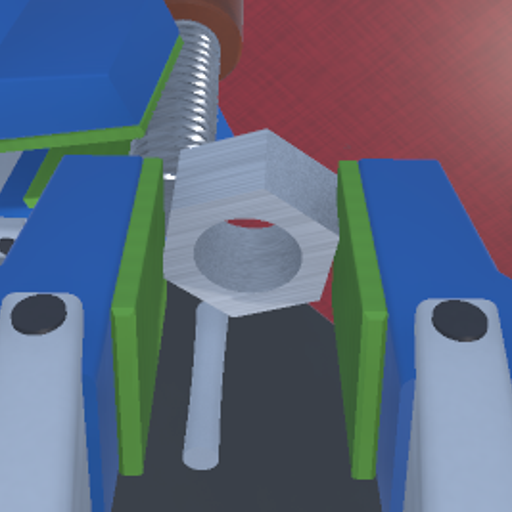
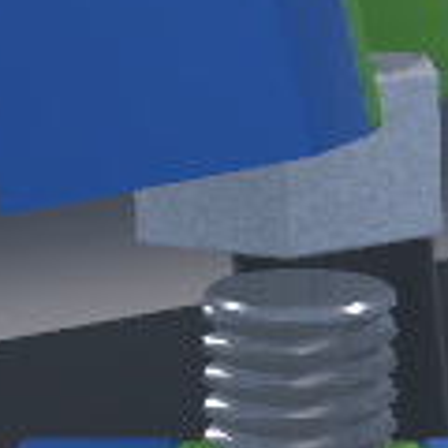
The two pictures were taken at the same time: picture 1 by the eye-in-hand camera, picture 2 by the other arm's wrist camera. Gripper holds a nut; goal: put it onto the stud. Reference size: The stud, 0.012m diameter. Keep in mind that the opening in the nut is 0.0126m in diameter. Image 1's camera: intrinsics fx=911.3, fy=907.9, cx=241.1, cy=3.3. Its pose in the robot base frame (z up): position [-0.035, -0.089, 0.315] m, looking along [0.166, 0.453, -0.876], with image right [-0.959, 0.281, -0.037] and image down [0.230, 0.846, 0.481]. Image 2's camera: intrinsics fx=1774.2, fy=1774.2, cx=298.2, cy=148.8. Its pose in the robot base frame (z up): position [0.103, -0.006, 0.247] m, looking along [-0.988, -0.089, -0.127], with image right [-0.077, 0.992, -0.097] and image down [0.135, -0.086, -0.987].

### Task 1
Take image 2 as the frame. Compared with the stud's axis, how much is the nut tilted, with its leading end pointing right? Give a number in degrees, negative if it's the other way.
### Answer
2
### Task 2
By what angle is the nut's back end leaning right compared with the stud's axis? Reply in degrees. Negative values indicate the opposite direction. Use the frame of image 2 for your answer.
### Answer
-2
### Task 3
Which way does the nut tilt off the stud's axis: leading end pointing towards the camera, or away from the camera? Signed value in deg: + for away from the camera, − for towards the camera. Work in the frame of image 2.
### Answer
2
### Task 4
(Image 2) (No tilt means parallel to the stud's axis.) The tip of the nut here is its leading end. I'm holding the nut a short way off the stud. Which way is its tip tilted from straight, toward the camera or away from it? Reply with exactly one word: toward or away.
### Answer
away
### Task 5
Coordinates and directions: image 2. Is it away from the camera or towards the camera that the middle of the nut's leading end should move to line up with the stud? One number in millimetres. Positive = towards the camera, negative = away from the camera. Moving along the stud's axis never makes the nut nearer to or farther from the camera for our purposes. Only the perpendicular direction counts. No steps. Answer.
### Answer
12.0
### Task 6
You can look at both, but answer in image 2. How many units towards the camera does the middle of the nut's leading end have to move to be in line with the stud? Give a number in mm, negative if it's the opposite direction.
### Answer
12.0
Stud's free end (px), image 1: x=166, y=208
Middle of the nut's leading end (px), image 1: x=251, y=193
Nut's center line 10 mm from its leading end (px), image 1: x=247, y=255
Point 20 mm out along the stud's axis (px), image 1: x=151, y=343
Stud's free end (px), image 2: x=299, y=287
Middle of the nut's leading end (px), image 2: x=290, y=221
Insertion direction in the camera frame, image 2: [0.00, 0.99, 0.14]
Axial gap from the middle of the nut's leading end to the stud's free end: 1.8 mm
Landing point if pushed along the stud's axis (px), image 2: x=290, y=248
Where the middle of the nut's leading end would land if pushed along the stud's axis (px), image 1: x=251, y=182
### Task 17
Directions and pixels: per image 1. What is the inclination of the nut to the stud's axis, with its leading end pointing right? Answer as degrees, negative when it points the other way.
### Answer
2
